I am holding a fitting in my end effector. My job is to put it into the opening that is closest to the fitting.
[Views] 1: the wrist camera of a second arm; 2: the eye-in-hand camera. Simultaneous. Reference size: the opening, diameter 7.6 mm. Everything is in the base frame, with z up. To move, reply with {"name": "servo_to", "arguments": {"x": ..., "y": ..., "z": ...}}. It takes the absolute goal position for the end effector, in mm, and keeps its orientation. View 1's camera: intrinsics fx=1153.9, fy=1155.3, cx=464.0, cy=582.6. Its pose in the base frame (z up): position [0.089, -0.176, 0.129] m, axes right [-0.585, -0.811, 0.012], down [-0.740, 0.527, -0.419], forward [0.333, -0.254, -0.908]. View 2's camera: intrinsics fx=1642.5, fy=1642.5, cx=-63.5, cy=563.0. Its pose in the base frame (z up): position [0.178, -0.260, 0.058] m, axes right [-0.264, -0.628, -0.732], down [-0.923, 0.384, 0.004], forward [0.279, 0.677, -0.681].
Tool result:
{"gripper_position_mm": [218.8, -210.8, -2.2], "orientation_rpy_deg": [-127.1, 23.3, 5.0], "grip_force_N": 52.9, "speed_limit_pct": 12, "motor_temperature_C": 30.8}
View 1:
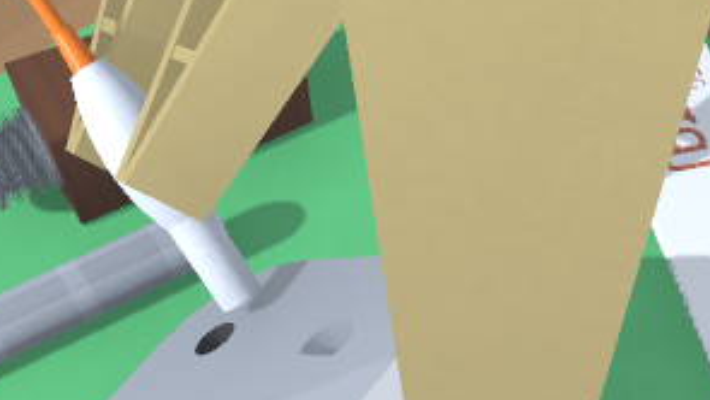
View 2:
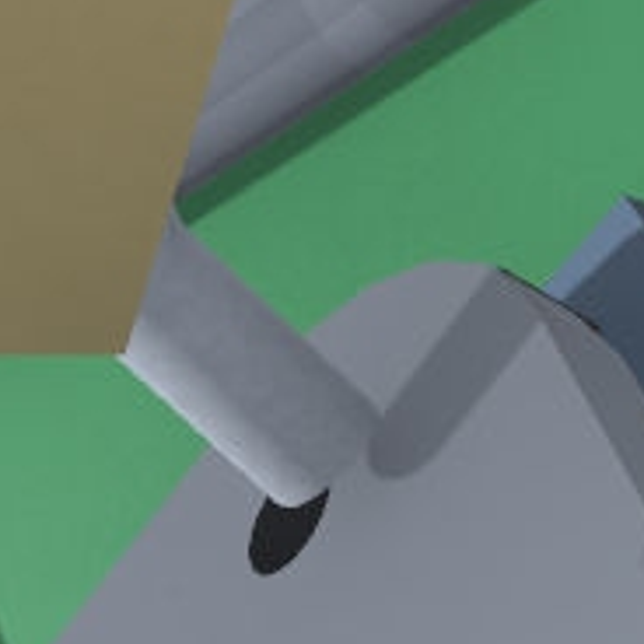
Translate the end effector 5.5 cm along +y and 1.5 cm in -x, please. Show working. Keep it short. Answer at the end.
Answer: Now at [218.8, -210.8, -2.2]
Move by [-15.0, 55.0, 0.0]
x: 218.8 - 15.0 = 203.8
y: -210.8 + 55.0 = -155.8
z: -2.2 + 0.0 = -2.2
Answer: {"name": "servo_to", "arguments": {"x": 203.8, "y": -155.8, "z": -2.2}}
